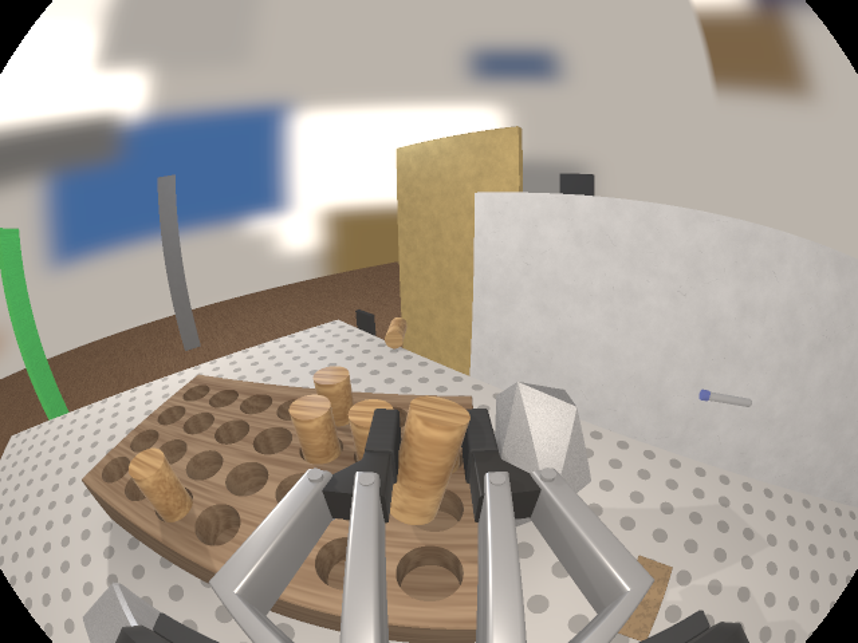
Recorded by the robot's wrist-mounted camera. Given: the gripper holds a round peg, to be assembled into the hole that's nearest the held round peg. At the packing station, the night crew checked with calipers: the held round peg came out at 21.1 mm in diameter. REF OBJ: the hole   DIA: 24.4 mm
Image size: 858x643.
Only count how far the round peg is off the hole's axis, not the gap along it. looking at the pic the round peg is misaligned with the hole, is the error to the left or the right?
to the left
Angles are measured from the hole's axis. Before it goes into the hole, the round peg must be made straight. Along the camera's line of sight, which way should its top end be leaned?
Toward the camera
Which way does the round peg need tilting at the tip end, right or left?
Right
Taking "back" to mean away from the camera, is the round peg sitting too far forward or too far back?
too far forward
